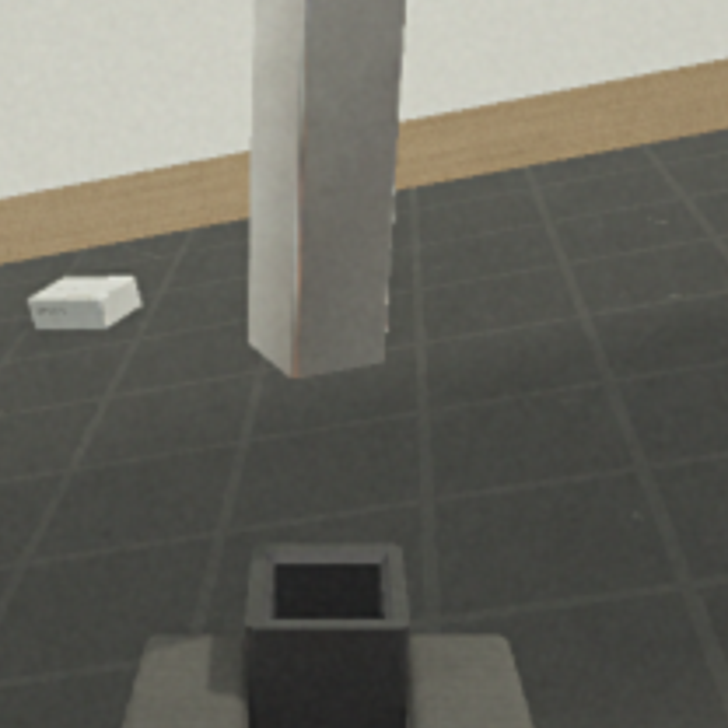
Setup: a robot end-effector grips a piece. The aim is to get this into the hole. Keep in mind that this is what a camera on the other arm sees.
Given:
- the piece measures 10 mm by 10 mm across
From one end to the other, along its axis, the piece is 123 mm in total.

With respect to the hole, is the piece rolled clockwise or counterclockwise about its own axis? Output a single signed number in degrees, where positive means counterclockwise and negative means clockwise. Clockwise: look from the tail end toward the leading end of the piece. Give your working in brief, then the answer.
Across its leading end, its midline runs from (268, 359) to (360, 342)
Matched to the hole, that would run from (262, 348) to (367, 352)
So it's rolled about 28° counterclockwise
Answer: +28
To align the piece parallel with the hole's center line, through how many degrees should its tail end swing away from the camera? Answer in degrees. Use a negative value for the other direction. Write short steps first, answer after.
If it were straight, the piece would be seen about 68° from end-on
It's seen about 67° from end-on
Its tail end leans 68 - 67 = 1° closer to the camera, so its leading end points farther from the camera
Answer: +1
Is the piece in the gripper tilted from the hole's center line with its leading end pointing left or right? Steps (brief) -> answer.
Leading end at (315, 350)
30 mm back along its center line: (327, 29)
If it were straight, that would be at (314, 27)
The difference has a component of 13.4 px right
At about 11.62 px/mm, that's 13.4 / 11.62 = 1.2 mm
Its tail end leans asin(1.2 / 30) = 2° that way, so its leading end points left
Answer: left
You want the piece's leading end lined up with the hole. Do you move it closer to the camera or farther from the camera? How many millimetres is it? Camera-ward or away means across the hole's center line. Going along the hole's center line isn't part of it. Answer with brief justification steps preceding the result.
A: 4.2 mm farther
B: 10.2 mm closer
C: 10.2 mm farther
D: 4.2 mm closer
Leading end at (315, 350), hole at (327, 583)
Gap along the axis ≈ 19.6 mm
Pushed straight in, it lands at (315, 530)
Its miss has a component of 53.4 px farther from the camera
Scale that way ≈ 5.26 px/mm
Offset = 53.4 / 5.26 = 10.2 mm
Answer: B
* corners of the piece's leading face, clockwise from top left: (245, 339), (336, 324), (387, 361), (292, 379)
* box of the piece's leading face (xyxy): [245, 324, 387, 379]
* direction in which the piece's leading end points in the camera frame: [-0.04, 0.91, 0.42]
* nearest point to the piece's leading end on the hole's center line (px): (327, 392)
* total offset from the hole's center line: 10.2 mm
